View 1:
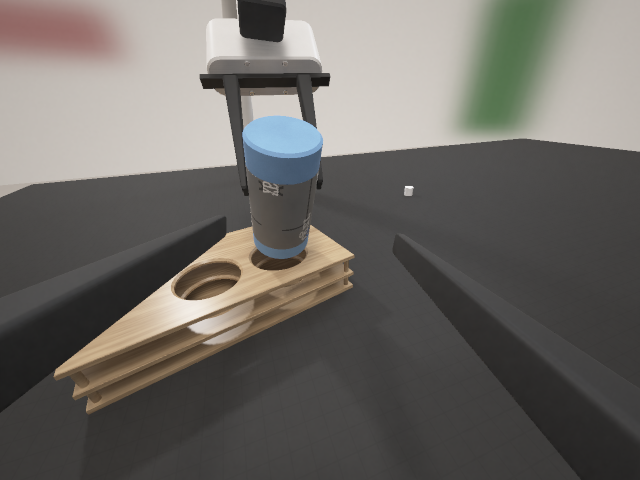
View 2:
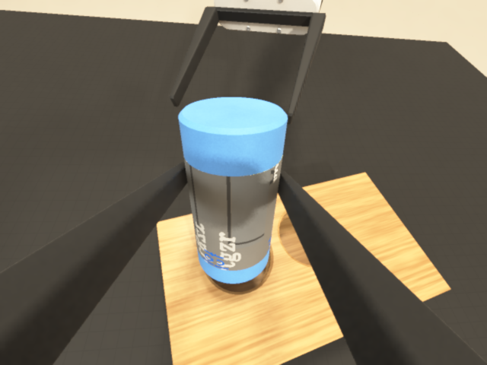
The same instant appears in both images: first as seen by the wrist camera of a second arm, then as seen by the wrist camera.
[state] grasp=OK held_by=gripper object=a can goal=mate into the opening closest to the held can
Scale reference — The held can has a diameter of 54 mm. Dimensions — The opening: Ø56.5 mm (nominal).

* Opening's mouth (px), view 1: (278, 253)
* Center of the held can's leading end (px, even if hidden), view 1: (281, 238)
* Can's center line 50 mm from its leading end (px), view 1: (282, 200)
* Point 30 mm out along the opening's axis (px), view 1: (275, 226)
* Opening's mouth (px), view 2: (238, 254)
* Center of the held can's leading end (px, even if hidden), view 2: (233, 252)
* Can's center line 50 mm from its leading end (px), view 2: (233, 202)
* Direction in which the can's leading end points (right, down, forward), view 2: [-0.02, 0.83, 0.56]
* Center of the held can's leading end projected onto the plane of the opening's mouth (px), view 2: (232, 257)
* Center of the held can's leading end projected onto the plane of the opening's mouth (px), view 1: (282, 251)

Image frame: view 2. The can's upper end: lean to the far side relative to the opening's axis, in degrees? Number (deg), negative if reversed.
21.0

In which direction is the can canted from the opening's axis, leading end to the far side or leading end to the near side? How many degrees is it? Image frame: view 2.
Near side, 21.0 deg

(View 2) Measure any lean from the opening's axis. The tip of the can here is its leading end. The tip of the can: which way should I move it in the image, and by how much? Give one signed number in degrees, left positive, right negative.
8.2°

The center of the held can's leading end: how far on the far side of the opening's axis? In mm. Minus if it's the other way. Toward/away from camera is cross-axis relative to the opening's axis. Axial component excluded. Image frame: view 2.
-3.4

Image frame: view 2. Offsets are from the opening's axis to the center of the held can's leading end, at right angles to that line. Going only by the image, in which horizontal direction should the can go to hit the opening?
Rightward
